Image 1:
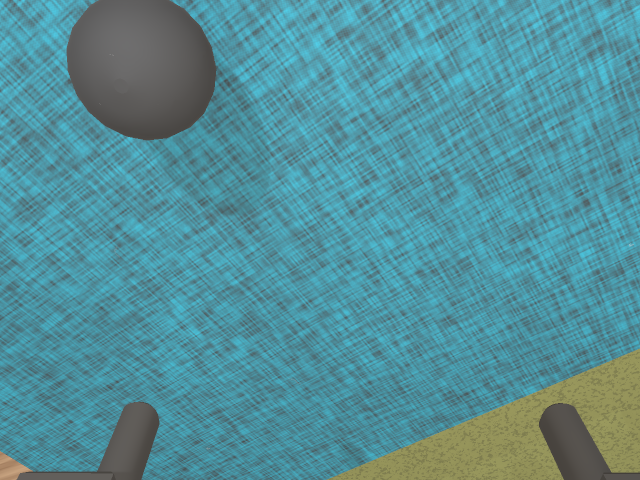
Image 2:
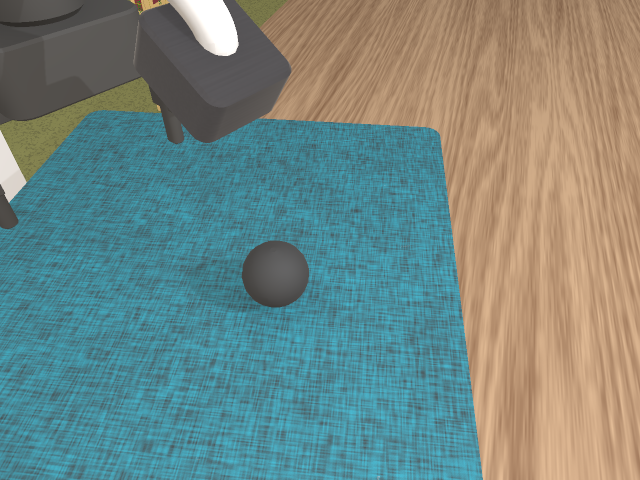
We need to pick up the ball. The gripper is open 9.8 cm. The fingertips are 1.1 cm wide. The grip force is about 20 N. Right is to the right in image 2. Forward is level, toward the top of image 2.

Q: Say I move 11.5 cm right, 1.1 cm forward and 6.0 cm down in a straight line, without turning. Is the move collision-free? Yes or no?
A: Yes
